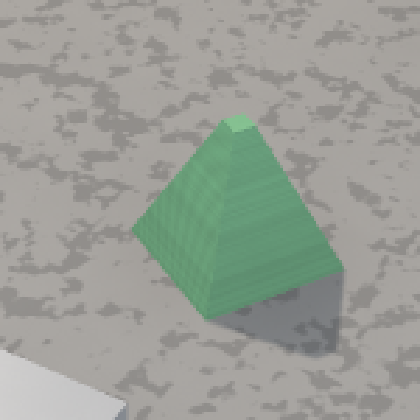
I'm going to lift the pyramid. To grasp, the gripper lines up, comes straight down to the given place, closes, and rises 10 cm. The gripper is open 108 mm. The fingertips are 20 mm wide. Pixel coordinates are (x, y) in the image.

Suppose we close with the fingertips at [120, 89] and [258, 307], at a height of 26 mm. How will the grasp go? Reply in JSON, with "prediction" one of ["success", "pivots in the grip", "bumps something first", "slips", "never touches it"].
{"prediction": "success"}
